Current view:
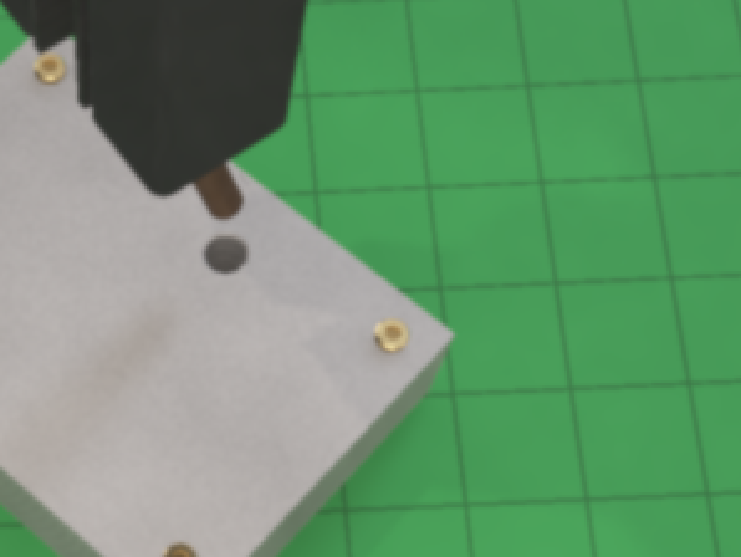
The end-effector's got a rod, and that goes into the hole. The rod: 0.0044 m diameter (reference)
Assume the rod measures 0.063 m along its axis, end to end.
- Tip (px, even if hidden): x=226, y=204
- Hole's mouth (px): x=225, y=253
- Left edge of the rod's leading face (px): x=212, y=205
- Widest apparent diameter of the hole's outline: 42 px
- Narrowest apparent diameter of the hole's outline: 37 px
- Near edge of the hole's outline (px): x=223, y=271
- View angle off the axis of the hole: 30 deg
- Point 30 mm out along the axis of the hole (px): x=242, y=107
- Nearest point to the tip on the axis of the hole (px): x=230, y=213
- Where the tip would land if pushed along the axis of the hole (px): x=221, y=244

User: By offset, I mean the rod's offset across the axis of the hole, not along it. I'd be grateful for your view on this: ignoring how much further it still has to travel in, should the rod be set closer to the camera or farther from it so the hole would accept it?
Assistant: closer

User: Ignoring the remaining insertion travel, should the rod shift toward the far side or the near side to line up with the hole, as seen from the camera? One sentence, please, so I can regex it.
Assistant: It should shift toward the near side.

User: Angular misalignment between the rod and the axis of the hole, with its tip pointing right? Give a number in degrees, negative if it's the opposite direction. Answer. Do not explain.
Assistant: 17

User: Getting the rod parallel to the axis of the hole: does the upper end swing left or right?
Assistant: Right
